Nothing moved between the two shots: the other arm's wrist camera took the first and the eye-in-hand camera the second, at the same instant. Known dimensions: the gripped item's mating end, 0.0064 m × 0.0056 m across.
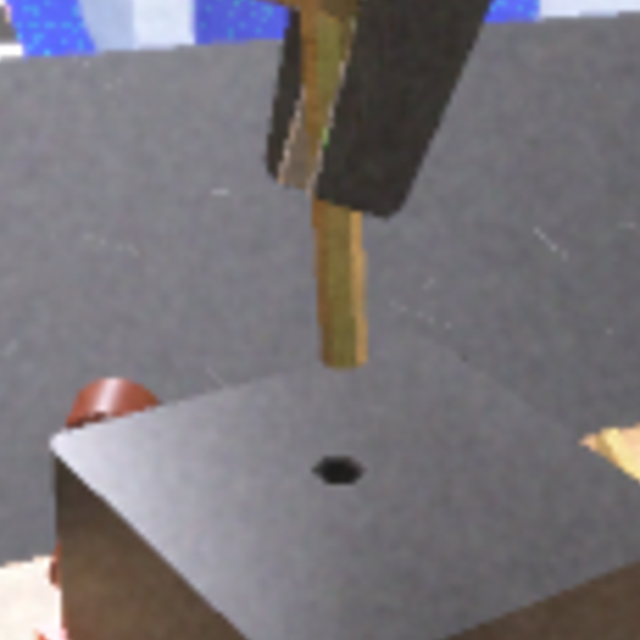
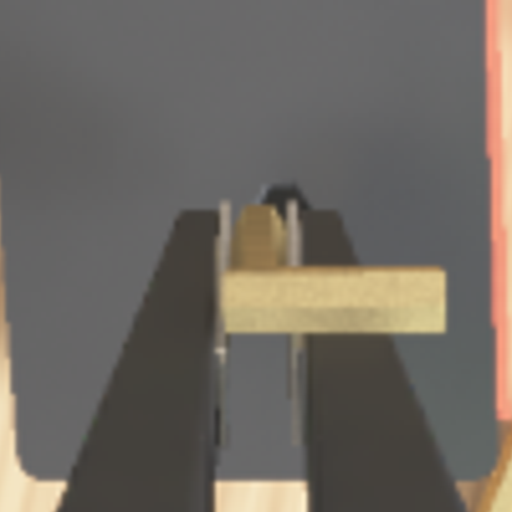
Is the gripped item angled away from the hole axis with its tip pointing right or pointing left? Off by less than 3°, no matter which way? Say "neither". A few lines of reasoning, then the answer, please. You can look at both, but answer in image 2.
Tip at (258, 227)
50 mm back along its center line: (259, 304)
If it were straight, that would be at (181, 323)
The difference has a component of 76.8 px right
At about 10.9 px/mm, that's 76.8 / 10.9 = 7.0 mm
Its back end leans asin(7.0 / 50) = 8° that way, so its tip points left
Answer: left
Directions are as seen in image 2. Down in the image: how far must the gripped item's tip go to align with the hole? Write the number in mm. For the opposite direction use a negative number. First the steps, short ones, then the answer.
Tip at (258, 227), hole at (281, 209)
Gap along the axis ≈ 17.6 mm
Pushed straight in, it lands at (277, 204)
Its miss has a component of 5.2 px up in the image
Scale that way ≈ 7.36 px/mm
Offset = 5.2 / 7.36 = 0.7 mm
Answer: +0.7
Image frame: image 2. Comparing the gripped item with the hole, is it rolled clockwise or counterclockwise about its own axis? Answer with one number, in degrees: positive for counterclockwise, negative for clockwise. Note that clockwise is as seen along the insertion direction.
-2
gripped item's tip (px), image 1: (344, 363)
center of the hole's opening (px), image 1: (338, 470)
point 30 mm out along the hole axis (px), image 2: (248, 252)
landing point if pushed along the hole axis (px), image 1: (336, 473)
